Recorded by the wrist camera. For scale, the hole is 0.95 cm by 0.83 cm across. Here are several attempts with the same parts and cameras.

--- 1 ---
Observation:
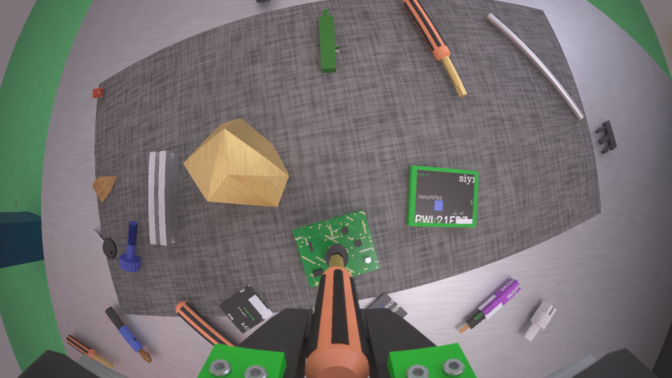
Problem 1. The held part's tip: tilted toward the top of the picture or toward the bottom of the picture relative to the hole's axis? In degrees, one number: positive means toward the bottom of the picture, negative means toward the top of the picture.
0

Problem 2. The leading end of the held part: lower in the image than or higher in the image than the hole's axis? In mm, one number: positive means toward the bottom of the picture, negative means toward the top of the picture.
-1.6

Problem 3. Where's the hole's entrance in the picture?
[336, 258]

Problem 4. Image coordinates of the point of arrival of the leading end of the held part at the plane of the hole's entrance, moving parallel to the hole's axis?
[336, 256]

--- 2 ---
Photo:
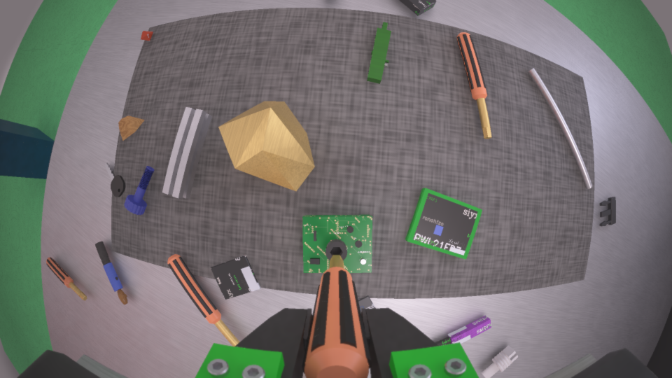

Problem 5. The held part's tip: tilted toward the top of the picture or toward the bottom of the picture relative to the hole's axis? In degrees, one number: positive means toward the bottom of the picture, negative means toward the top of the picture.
0

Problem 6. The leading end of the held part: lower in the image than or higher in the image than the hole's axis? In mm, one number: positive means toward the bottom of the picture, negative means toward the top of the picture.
0.0

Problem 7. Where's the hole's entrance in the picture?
[336, 252]

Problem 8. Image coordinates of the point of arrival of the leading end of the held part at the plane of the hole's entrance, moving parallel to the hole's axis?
[336, 252]

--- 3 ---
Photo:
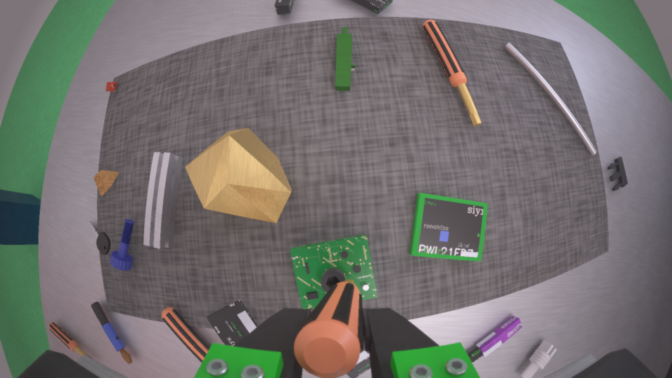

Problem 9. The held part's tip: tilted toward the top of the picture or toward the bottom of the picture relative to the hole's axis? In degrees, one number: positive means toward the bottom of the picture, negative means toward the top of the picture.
6

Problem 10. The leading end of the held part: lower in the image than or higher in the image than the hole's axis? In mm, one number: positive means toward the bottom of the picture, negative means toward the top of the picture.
1.2

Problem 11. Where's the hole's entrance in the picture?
[333, 282]

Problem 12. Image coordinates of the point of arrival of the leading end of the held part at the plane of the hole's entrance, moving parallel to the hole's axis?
[348, 284]

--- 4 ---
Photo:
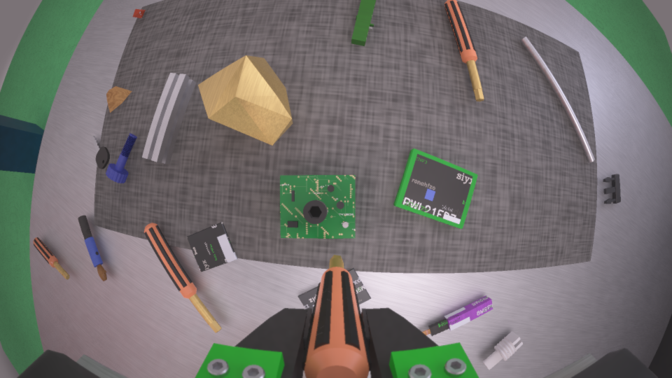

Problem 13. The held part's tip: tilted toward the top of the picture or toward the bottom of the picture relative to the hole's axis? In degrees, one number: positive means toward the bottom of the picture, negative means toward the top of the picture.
0

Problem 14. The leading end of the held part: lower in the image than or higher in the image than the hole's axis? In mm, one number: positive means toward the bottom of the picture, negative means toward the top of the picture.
31.0

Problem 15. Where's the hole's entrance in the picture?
[314, 212]

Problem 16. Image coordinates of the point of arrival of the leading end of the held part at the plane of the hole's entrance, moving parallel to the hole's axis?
[336, 257]

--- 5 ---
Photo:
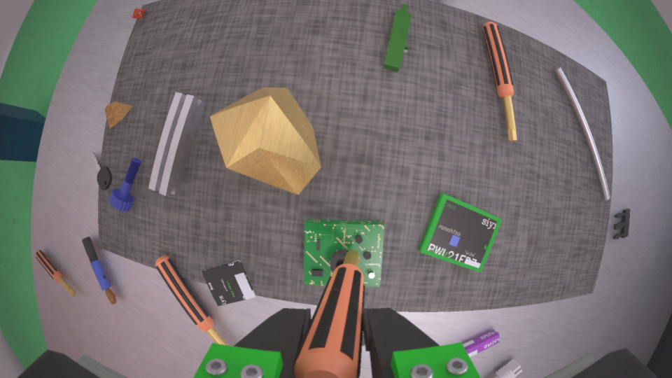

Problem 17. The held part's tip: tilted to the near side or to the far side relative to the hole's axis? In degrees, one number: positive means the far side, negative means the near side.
1

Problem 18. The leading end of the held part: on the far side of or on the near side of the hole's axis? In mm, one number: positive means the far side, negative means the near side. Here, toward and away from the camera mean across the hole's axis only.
-6.2

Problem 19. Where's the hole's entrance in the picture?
[342, 265]

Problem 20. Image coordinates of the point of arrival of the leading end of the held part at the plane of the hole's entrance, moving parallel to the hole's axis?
[352, 254]

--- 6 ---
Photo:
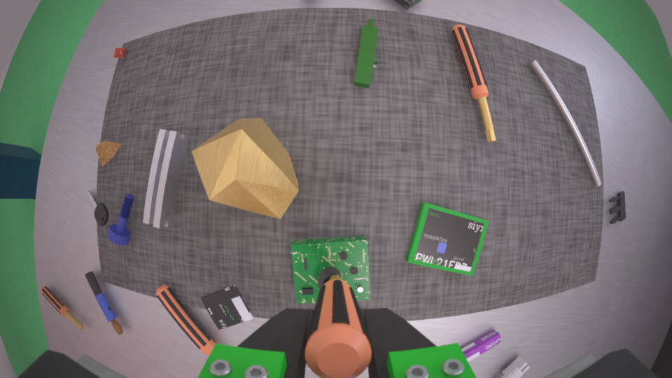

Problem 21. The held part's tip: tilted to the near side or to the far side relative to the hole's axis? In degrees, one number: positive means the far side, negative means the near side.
10

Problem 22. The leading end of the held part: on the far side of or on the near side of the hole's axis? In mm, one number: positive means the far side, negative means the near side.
-3.3

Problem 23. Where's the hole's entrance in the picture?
[329, 282]

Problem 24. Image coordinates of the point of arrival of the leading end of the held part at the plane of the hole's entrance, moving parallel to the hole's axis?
[335, 278]

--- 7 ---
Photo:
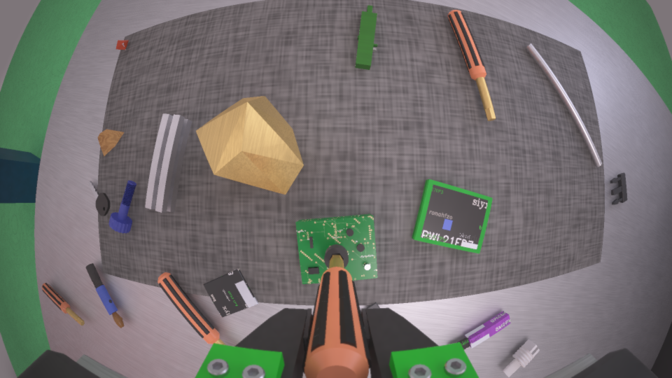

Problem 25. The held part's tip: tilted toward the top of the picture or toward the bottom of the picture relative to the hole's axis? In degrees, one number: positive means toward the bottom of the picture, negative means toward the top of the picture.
0

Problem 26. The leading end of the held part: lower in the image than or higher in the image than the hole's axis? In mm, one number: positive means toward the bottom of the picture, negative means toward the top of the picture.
0.0

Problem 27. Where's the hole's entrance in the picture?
[336, 259]

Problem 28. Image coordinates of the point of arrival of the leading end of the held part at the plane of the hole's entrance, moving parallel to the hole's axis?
[336, 259]

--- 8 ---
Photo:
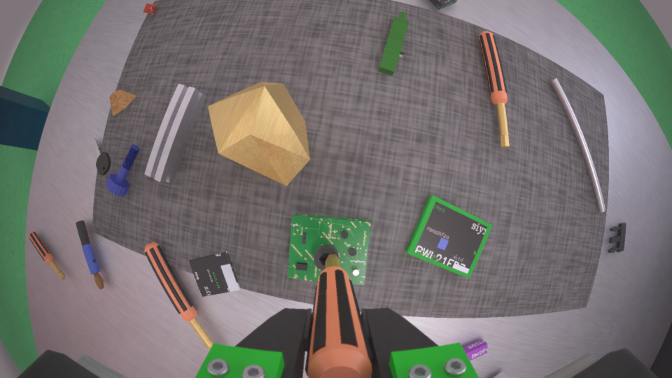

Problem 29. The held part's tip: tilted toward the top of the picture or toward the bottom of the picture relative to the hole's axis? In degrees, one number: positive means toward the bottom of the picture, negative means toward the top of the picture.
0

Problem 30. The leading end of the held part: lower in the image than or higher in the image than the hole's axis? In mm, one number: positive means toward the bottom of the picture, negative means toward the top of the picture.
0.1

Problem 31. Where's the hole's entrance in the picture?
[326, 259]

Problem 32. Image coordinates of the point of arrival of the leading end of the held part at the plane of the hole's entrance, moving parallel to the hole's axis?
[332, 259]
